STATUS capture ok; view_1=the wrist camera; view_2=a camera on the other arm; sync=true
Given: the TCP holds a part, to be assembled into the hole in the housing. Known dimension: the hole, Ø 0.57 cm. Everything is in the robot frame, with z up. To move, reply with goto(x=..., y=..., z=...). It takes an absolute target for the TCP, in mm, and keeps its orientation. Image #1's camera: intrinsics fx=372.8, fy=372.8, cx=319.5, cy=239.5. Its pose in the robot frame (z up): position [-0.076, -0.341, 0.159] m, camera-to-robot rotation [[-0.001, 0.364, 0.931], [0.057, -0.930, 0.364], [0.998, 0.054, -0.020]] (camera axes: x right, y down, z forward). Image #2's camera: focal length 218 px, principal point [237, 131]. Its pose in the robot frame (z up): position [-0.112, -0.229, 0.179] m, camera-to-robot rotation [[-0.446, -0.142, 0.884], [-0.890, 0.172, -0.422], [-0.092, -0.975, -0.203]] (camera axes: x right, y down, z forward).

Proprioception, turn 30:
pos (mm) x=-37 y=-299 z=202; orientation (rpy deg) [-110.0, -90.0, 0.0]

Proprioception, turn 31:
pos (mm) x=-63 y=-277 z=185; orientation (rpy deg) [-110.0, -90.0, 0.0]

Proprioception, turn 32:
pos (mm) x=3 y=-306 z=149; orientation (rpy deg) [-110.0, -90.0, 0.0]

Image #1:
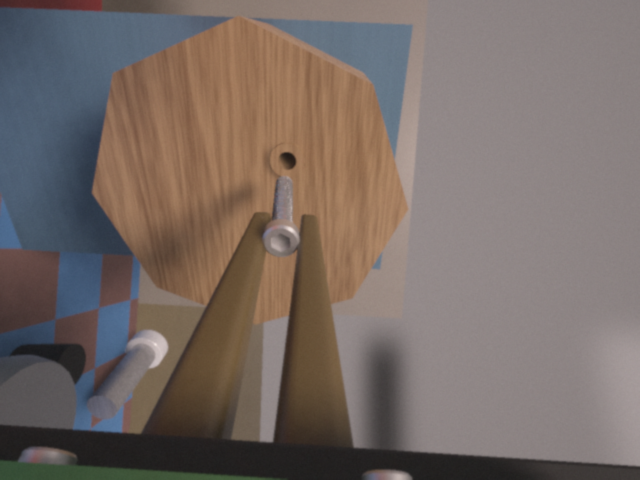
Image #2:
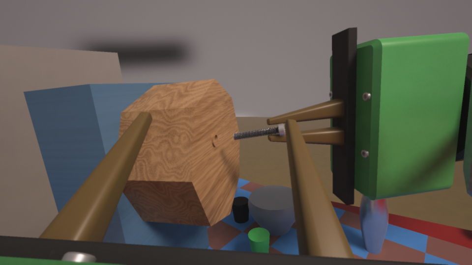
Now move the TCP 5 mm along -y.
goto(x=3, y=-311, z=149)

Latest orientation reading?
[-110.0, -90.0, 0.0]

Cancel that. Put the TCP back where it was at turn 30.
goto(x=-37, y=-299, z=202)
